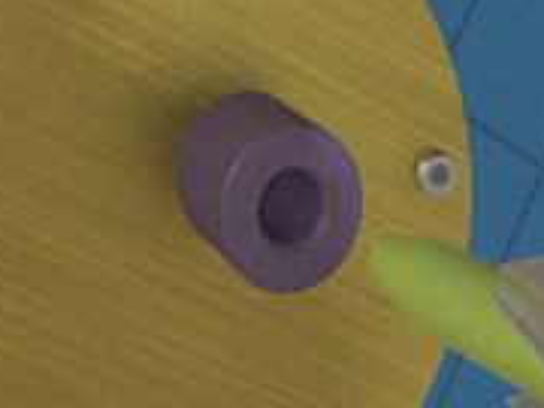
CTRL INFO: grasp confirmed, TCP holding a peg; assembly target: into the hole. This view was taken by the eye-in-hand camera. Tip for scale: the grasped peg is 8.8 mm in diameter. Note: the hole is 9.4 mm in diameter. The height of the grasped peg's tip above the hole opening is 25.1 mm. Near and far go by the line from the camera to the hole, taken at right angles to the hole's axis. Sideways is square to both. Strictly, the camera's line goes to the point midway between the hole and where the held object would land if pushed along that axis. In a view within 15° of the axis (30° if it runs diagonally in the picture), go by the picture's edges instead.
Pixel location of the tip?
x=385, y=258
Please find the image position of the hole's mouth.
x=294, y=209
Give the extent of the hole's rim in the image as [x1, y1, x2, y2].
[262, 171, 326, 247]
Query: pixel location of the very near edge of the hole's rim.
x=269, y=189
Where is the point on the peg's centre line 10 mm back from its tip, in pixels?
x=477, y=309
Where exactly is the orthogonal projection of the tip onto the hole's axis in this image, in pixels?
x=445, y=329
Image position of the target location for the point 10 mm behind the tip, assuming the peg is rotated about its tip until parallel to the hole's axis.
x=459, y=316
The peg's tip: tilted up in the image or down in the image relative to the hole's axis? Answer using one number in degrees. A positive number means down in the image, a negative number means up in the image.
9
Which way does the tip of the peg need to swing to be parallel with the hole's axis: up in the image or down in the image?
Up
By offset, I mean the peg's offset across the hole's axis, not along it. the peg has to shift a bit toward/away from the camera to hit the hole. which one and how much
away, 11 mm
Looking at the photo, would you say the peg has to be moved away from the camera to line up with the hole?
Yes
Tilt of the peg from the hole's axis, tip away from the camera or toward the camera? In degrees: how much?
Toward, 10 deg
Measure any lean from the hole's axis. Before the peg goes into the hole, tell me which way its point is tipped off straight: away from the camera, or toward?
Toward
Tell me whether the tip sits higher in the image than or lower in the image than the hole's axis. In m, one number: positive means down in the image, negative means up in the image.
-0.002
